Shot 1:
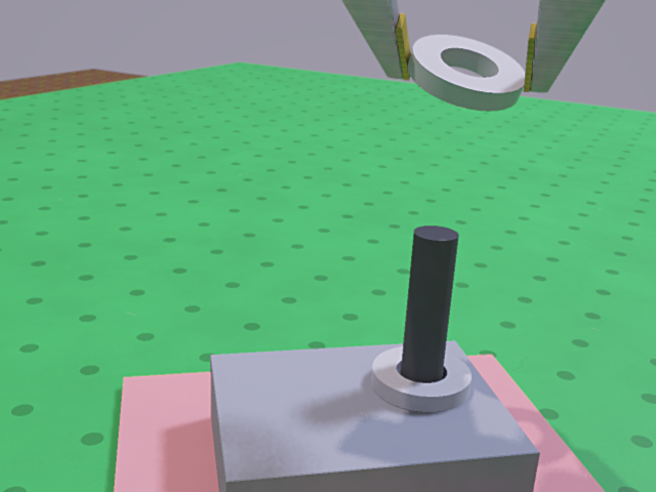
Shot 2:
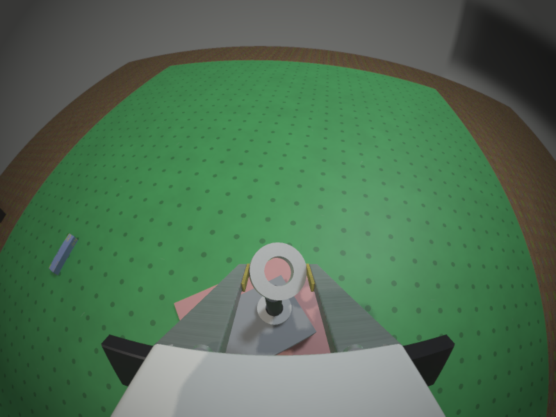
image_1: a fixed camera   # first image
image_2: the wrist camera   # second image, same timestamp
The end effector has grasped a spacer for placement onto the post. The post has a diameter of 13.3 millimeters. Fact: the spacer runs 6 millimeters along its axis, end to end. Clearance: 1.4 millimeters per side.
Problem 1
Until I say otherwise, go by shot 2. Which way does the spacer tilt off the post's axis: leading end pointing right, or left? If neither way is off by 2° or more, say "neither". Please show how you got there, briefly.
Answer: Leading end at (276, 272)
10 mm back along its center line: (281, 270)
If it were straight, that would be at (276, 264)
The difference has a component of 4.5 px right
At about 1.96 px/mm, that's 4.5 / 1.96 = 2.3 mm
Its back end leans asin(2.3 / 10) = 13° that way, so its leading end points left
Final answer: Left
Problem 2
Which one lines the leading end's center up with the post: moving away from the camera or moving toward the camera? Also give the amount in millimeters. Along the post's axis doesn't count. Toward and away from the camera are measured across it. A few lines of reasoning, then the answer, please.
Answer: Shot 2: leading end at (276, 272), post at (273, 293)
Shot 1: leading end at (462, 81), post at (436, 232)
Let g be the gap along the axis, d the offset away from shot 2's camera, and s the offset to the right in shot 2
s ≈ 2.9 mm
In shot 2 it looks 11.5 mm out along the axis: 0.3 g + 0.96 d - 0.03 s = 11.5
In shot 1 it looks 41.4 mm out along the axis: 0.94 g + 0.33 d - 0.02 s = 41.4
Solving: g = 44.8 mm, d = -1.9 mm
Final answer: Away, 1.9 mm
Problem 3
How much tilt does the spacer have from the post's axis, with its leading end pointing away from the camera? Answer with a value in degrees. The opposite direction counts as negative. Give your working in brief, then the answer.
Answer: Leading end at (276, 272)
10 mm back along its center line: (281, 270)
If it were straight, that would be at (276, 264)
The difference has a component of 4.9 px toward the camera
At about 1.78 px/mm, that's 4.9 / 1.78 = 2.8 mm
Its back end leans asin(2.8 / 10) = 16° that way, so its leading end points away from the camera
Final answer: +16
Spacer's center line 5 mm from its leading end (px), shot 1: (468, 64)
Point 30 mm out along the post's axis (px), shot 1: (446, 131)
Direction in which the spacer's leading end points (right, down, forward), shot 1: [-0.20, 0.75, 0.63]
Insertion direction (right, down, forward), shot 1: [-0.05, 0.93, 0.35]
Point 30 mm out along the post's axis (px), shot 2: (272, 278)
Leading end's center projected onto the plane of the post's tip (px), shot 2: (277, 295)
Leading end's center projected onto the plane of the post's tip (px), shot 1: (445, 235)
